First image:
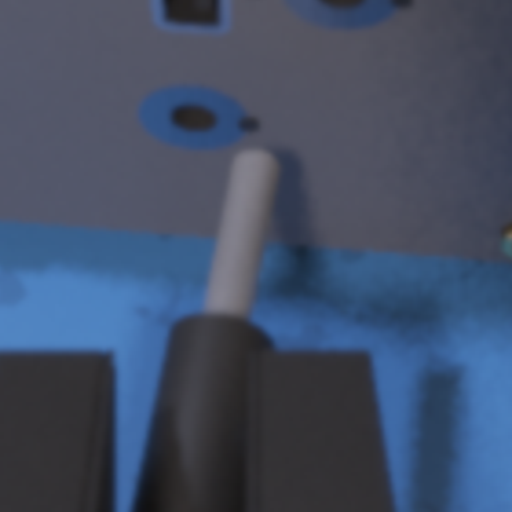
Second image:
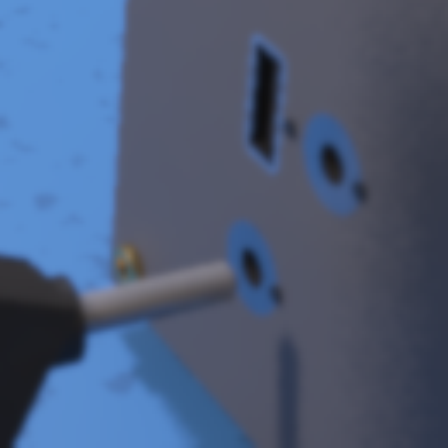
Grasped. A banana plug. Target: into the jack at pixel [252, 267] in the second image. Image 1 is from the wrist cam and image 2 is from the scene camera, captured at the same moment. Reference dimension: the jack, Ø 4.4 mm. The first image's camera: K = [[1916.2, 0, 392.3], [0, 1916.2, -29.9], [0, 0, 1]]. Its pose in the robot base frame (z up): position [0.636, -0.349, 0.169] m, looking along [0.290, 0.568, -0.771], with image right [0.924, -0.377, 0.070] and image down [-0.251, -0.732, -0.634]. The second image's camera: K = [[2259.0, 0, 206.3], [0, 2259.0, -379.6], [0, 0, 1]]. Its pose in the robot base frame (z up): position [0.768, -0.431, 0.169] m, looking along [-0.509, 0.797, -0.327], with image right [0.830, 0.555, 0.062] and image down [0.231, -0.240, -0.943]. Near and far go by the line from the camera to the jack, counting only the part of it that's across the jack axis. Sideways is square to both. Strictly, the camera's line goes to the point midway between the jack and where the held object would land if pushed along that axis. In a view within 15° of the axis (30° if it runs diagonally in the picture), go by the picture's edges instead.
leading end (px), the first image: (257, 159)
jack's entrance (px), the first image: (193, 118)
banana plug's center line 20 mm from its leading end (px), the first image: (217, 363)
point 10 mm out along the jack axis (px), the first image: (180, 212)
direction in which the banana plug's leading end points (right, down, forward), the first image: [0.11, -0.74, 0.66]
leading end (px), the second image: (230, 280)
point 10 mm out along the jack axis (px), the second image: (170, 293)
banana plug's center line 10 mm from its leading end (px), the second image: (142, 301)
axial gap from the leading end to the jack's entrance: 7.0 mm
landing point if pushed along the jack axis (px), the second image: (288, 262)
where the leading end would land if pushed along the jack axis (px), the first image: (265, 93)
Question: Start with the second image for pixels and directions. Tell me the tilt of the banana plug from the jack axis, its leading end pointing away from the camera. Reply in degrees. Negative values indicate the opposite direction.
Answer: -1.6
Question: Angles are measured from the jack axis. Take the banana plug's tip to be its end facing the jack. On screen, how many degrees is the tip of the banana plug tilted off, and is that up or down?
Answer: 3.5°, down
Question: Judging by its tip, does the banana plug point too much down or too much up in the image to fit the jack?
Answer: down
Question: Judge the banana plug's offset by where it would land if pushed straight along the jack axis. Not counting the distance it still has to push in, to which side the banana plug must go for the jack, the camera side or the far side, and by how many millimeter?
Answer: To the far side, 7.9 mm.
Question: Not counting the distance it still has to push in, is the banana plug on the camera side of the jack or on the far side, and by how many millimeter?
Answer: On the camera side, 7.9 mm.
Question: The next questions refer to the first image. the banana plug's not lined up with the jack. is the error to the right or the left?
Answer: to the right
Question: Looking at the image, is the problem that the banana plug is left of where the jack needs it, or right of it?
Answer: It's right of it.
